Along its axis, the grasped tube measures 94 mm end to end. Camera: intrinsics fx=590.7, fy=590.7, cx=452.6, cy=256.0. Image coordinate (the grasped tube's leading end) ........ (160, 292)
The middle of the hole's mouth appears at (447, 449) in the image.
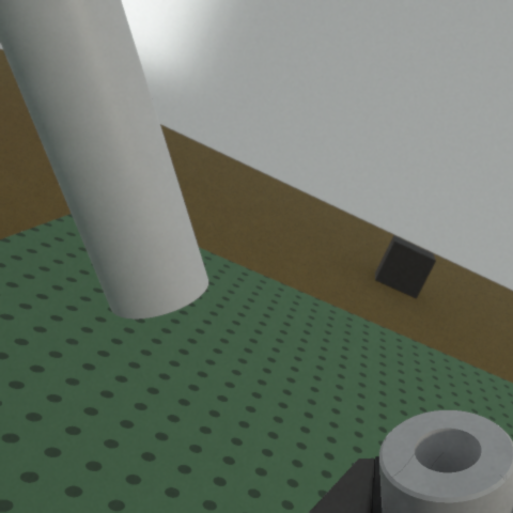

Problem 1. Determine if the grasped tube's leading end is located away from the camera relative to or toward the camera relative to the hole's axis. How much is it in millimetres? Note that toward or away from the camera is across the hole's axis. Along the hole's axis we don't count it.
7.9 mm toward
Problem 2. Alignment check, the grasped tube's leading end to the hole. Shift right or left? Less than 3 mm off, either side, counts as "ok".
right
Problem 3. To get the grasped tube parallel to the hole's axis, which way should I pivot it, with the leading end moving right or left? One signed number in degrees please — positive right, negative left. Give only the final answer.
-6
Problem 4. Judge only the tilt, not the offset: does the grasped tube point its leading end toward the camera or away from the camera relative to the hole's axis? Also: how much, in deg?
7° away
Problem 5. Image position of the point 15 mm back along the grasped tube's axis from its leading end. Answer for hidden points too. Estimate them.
(102, 131)
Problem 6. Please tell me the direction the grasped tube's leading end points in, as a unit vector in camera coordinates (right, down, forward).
[0.07, 0.87, 0.48]
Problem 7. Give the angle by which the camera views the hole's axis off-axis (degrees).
51
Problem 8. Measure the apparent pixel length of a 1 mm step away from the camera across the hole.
5.2
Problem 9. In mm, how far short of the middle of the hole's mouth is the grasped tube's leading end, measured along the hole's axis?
28.9 mm
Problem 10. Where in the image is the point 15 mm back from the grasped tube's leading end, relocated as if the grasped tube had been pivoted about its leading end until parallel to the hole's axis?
(129, 125)
